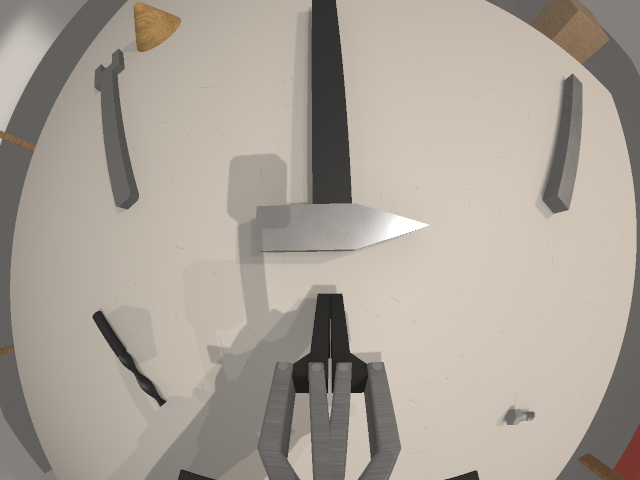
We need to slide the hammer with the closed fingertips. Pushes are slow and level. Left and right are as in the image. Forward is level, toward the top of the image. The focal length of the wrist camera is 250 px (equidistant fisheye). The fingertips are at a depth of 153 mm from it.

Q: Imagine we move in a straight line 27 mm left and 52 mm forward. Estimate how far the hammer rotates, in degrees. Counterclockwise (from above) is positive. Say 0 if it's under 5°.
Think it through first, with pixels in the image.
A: The push goes from (330, 304) to (287, 222).
In the image, it goes mostly up.
The center of mass is at (327, 204).
The push's line passes left of the center of mass.
Pushing up, left of the center of mass, turns it clockwise.
Answer: -19

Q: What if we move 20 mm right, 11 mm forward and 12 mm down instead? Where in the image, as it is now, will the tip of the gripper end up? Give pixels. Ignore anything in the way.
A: (359, 284)
